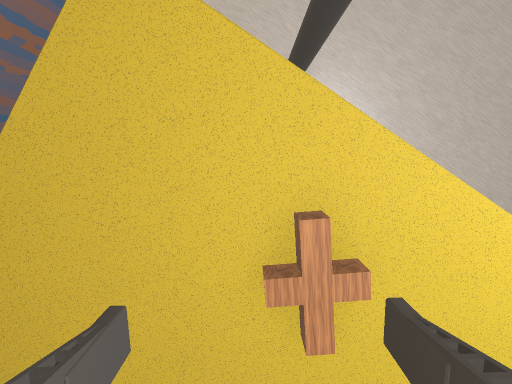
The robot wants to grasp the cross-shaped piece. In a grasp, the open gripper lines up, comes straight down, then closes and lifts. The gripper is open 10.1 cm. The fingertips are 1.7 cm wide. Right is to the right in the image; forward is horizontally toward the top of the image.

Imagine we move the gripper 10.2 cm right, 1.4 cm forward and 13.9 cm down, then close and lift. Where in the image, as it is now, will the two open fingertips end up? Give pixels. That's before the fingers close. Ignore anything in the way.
[311, 213] and [421, 210]

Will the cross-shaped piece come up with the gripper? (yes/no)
no
